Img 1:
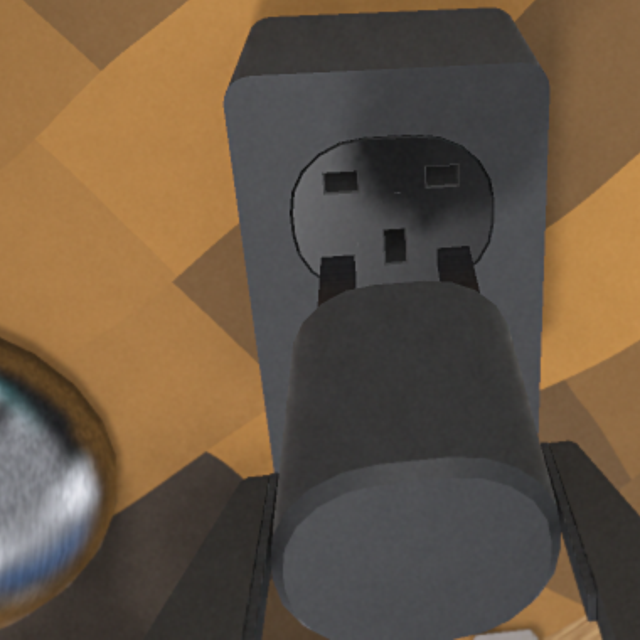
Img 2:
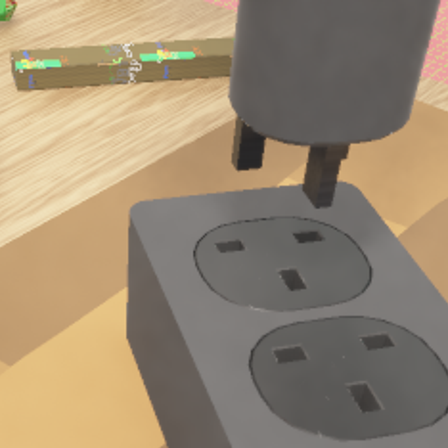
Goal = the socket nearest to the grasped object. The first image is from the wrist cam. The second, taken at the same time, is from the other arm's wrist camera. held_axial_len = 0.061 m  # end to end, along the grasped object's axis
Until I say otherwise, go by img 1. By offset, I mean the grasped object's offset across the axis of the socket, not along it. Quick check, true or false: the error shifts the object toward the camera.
False
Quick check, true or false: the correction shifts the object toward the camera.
True
